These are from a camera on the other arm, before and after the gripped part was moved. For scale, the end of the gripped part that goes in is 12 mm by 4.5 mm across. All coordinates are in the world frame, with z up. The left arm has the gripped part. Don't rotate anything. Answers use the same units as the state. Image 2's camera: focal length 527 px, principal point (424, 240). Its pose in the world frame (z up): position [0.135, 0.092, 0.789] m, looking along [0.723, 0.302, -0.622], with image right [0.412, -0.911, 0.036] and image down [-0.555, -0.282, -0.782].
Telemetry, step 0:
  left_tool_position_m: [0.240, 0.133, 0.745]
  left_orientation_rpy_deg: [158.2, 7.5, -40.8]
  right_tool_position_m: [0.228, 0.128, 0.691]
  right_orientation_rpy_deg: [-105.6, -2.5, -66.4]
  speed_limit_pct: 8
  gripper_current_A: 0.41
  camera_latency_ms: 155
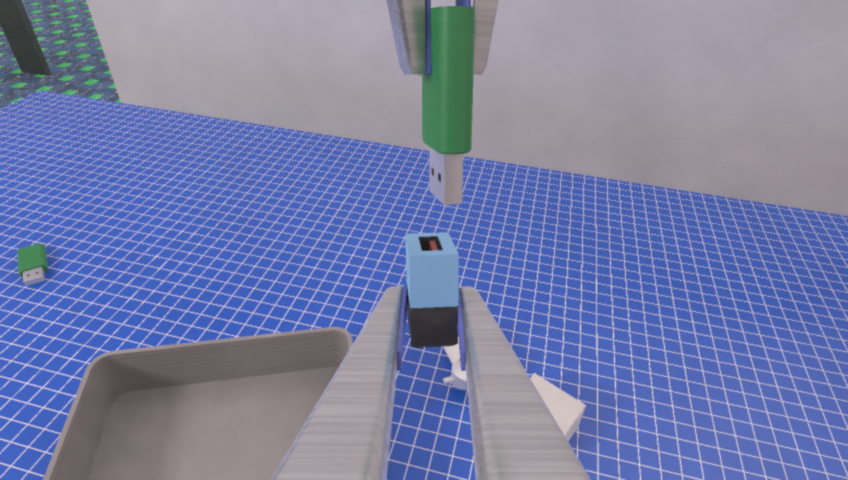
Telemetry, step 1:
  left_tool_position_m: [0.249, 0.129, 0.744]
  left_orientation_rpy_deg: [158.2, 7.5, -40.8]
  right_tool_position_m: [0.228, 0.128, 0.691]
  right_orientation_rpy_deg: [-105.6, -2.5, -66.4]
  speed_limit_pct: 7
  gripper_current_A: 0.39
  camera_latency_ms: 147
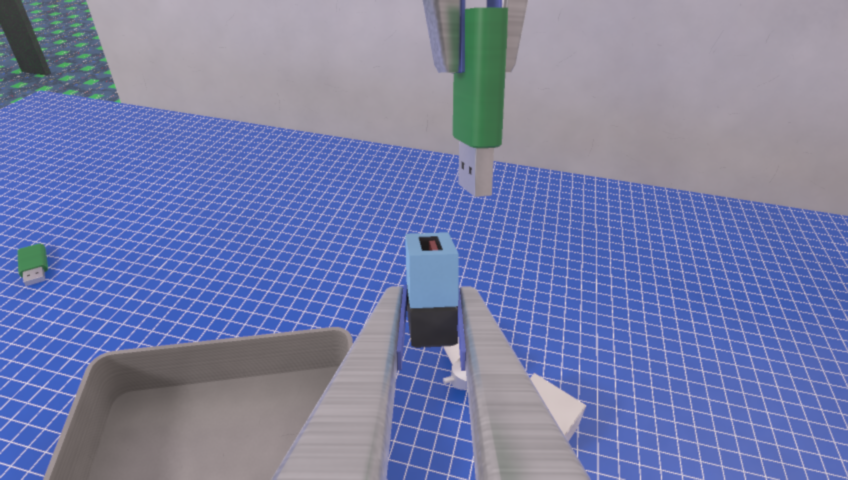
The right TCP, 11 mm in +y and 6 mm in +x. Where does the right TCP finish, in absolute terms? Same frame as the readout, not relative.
[0.234, 0.139, 0.691]
